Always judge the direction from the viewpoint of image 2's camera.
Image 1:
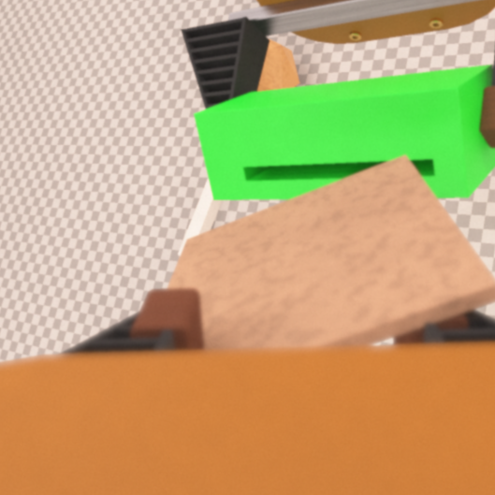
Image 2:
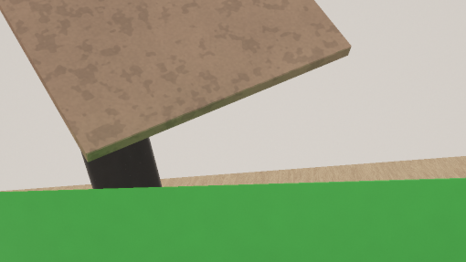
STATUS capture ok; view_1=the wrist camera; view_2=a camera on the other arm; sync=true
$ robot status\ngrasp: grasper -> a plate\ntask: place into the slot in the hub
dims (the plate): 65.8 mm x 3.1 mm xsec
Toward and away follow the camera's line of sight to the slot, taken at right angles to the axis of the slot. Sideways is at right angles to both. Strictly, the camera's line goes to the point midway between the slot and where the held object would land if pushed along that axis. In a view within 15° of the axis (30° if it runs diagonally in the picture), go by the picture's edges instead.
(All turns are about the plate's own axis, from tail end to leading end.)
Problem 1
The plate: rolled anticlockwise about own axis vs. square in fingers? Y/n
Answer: no
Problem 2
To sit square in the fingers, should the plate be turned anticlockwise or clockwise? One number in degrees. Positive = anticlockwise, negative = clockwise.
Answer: 20
